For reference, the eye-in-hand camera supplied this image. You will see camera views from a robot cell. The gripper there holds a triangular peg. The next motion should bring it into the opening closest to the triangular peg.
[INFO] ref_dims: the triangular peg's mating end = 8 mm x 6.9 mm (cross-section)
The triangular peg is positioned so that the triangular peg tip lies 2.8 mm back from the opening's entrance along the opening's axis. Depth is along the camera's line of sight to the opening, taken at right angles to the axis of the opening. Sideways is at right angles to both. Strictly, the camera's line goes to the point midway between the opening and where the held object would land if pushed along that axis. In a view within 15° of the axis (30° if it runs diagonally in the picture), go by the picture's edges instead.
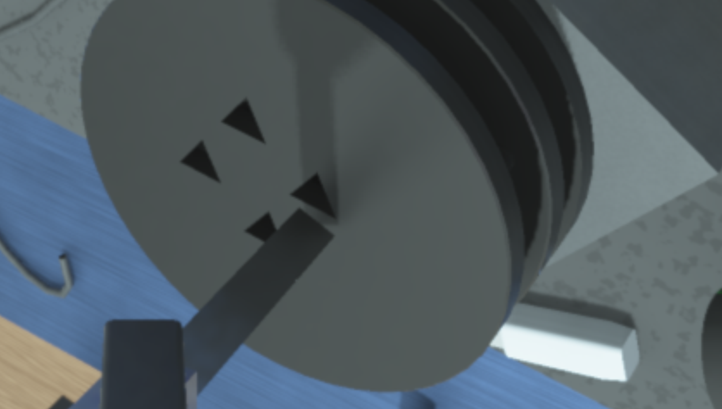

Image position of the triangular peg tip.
(310,230)

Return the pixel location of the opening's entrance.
(314,195)

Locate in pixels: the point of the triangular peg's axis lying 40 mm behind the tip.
(213,336)

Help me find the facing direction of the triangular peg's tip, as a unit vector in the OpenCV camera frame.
[0.47, -0.29, 0.83]

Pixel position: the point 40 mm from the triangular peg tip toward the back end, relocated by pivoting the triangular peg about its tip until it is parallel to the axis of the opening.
(175,376)

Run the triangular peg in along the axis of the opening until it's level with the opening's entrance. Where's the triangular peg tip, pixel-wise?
(318,221)

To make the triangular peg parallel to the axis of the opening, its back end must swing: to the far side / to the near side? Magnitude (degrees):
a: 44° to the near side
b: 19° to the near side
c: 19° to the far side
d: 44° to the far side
c

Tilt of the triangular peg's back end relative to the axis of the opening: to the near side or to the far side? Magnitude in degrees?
near side, 19°

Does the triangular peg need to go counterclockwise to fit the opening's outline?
No

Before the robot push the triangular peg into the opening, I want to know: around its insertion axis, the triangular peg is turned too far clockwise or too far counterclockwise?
Too far counterclockwise

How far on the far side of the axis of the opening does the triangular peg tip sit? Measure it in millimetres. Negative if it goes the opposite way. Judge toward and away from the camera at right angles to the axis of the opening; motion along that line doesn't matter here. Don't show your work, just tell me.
4.3
